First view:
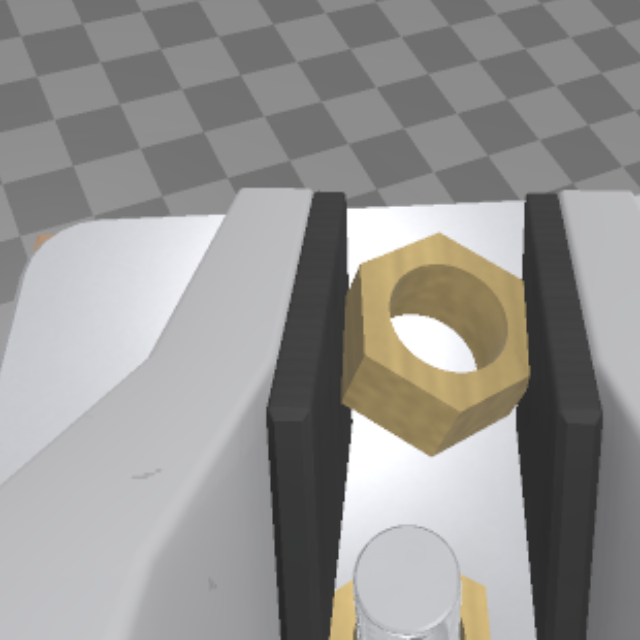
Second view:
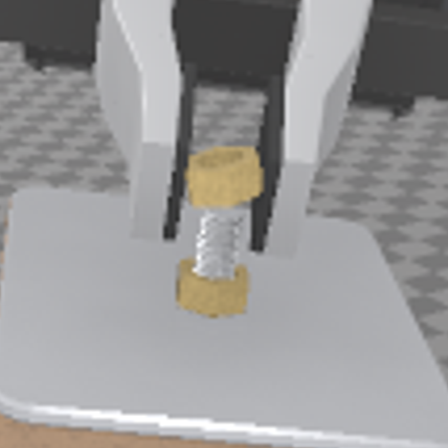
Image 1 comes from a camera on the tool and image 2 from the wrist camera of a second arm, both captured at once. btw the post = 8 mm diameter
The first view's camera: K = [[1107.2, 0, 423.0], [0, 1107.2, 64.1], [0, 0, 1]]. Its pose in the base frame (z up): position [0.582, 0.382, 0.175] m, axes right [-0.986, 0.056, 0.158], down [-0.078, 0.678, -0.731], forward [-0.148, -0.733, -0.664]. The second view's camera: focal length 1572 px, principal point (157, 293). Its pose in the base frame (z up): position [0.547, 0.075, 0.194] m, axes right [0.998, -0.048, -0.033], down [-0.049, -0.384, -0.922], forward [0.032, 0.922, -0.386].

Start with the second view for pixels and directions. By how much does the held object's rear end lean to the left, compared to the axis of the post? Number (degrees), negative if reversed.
17

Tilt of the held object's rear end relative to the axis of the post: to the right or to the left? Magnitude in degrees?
left, 17 degrees

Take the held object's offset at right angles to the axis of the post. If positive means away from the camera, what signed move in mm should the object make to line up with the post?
+12.6 mm

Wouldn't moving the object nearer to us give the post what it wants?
No
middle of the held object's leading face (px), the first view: (421, 365)
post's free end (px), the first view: (406, 576)
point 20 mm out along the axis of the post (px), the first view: (402, 434)
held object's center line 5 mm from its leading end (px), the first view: (441, 329)
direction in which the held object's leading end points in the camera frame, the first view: [-0.29, 0.70, 0.65]
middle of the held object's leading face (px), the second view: (226, 195)
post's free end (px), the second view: (223, 211)
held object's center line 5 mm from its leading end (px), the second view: (221, 168)
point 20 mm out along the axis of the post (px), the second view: (239, 107)
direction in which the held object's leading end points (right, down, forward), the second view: [0.17, 0.92, 0.37]
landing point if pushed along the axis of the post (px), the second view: (220, 233)
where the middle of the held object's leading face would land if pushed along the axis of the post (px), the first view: (421, 415)

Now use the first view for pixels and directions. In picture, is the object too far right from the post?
Yes
